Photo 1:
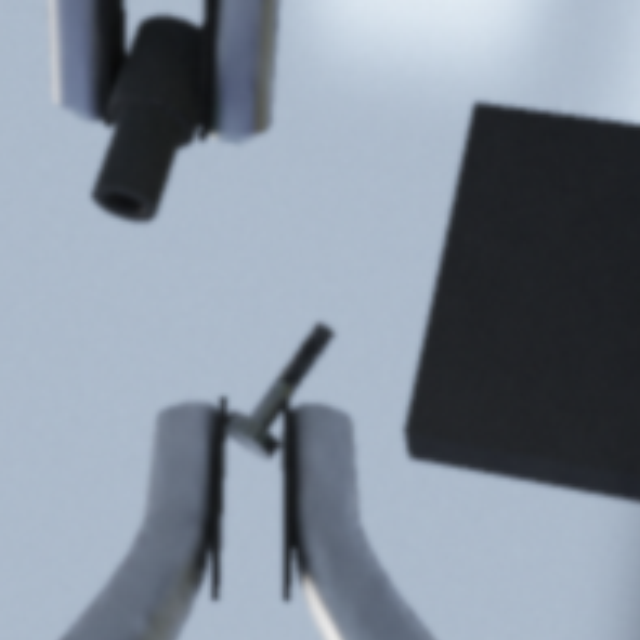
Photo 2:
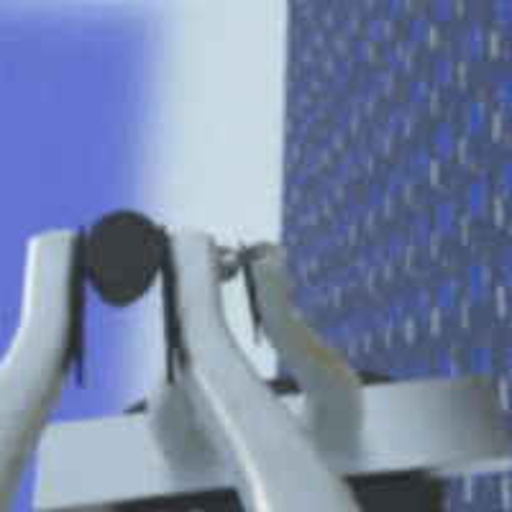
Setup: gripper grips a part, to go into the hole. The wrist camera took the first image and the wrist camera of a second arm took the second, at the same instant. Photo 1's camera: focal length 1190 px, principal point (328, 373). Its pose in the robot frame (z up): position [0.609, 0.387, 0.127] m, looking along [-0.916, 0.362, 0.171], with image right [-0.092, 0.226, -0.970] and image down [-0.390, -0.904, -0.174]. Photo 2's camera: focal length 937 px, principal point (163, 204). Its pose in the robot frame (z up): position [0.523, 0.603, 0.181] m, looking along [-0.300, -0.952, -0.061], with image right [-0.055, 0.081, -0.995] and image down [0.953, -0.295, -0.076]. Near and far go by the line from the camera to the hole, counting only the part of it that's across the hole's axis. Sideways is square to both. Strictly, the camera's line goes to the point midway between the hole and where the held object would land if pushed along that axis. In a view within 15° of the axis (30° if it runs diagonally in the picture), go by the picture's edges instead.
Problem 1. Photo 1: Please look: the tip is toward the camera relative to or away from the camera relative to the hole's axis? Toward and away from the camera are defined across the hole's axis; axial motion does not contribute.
away
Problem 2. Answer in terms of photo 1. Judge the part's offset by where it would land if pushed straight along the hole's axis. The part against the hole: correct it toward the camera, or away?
toward the camera
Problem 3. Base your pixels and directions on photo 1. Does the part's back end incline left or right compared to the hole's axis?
left
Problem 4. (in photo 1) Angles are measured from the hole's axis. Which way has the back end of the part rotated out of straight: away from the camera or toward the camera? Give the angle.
Away from the camera, 7°
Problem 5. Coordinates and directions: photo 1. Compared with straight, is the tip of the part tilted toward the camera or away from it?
The tip is tilted 7° toward the camera.
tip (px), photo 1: (326, 328)
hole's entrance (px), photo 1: (124, 204)
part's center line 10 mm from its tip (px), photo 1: (279, 394)
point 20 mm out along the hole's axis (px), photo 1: (72, 354)
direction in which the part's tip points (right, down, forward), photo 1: [0.55, -0.79, 0.26]
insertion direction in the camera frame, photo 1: [0.23, -0.90, 0.36]
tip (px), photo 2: (266, 248)
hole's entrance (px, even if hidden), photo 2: (118, 283)
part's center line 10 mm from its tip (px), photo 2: (237, 258)
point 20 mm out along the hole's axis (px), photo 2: (114, 307)
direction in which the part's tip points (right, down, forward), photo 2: [0.43, -0.23, -0.87]
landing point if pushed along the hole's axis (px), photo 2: (273, 237)
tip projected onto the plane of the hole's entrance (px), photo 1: (339, 277)
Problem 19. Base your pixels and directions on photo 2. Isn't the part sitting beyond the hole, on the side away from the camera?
Yes
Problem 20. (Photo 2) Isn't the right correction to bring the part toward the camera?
Yes
